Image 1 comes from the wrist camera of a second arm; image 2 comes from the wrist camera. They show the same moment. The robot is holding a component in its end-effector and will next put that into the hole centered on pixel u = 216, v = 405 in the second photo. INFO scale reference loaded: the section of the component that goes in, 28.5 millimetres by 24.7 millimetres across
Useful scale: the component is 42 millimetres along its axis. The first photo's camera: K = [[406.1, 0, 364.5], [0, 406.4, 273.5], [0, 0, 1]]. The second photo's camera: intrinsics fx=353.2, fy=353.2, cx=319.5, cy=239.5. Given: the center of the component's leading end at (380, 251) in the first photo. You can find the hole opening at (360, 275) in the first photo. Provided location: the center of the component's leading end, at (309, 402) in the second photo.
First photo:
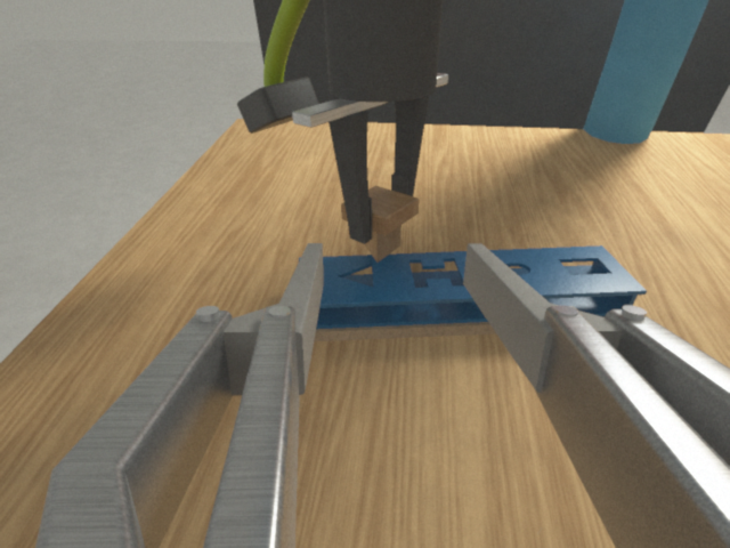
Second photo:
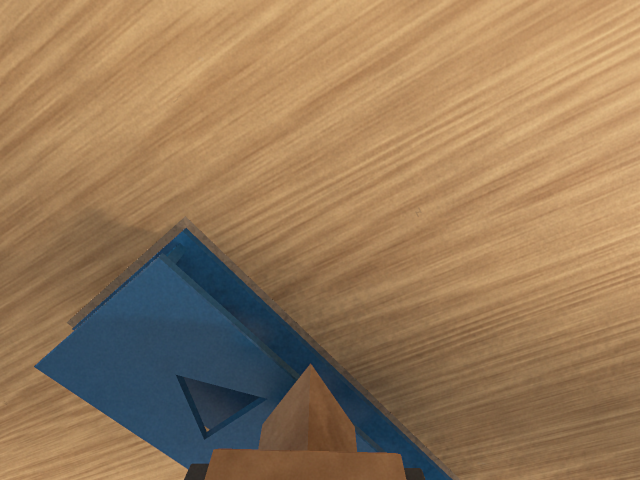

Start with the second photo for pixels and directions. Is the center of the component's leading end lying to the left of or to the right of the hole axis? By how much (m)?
0.0281 m right
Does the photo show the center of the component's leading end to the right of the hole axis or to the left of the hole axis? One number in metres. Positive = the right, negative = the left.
0.0281
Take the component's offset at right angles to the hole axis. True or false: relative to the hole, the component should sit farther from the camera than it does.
True
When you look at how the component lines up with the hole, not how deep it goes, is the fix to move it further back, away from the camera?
Yes
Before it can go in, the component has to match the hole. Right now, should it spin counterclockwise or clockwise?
counterclockwise
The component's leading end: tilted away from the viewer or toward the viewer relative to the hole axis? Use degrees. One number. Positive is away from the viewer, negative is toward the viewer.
0
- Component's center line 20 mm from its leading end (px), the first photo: (380, 228)
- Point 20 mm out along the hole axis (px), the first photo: (359, 250)
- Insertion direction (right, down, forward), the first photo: [0.02, 0.82, 0.58]
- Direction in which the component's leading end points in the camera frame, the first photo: [0.03, 0.82, 0.58]
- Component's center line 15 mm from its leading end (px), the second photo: (307, 449)
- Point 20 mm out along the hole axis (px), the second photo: (195, 469)
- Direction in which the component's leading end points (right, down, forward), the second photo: [0.00, -0.40, 0.92]
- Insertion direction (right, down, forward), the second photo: [0.00, -0.40, 0.92]
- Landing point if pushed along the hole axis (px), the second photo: (309, 395)
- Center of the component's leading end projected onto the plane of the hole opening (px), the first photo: (380, 254)
